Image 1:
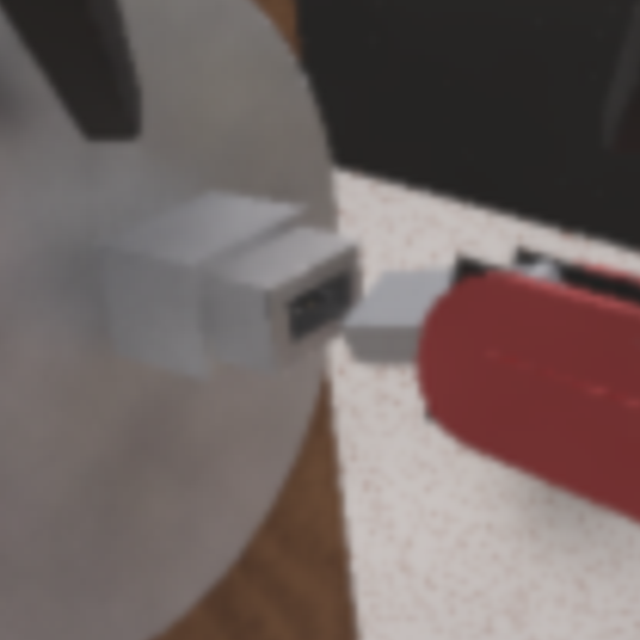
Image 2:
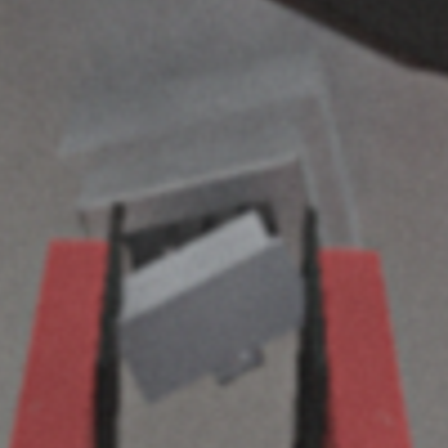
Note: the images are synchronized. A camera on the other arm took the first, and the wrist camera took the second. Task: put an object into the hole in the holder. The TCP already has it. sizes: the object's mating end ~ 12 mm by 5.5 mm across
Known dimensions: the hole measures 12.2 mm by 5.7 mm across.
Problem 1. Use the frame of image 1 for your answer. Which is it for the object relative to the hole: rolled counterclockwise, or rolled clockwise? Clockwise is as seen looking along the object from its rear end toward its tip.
counterclockwise

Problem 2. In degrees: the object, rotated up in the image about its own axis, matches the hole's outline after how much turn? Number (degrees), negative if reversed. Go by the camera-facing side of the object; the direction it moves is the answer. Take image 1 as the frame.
+13

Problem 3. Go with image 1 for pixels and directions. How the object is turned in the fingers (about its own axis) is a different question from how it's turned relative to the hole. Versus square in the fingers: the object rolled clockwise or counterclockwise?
counterclockwise

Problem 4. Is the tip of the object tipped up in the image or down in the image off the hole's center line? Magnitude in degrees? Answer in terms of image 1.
down, 11°

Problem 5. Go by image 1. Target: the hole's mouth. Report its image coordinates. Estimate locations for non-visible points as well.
(320, 305)

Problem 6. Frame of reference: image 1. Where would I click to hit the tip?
(367, 316)

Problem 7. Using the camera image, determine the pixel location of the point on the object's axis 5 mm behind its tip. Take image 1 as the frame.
(402, 316)

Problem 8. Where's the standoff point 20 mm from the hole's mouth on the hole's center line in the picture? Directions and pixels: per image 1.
(453, 335)

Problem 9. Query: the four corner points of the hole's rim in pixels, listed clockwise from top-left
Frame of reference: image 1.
(286, 302), (348, 267), (352, 309), (291, 345)

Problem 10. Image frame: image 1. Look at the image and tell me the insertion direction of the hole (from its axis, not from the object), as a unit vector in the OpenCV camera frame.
[-0.83, -0.20, 0.51]

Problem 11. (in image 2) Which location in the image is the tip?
(201, 277)

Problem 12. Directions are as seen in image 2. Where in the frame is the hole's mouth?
(204, 249)

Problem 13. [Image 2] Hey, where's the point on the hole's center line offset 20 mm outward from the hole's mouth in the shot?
(195, 330)

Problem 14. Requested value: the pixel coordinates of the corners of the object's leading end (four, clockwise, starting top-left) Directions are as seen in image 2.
(116, 282), (253, 210), (286, 273), (149, 344)

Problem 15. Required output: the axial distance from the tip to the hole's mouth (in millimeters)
7 mm

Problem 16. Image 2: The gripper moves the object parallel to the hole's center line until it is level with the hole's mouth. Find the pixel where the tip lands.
(205, 249)

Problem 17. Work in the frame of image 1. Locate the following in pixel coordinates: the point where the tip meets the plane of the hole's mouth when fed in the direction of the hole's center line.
(320, 305)
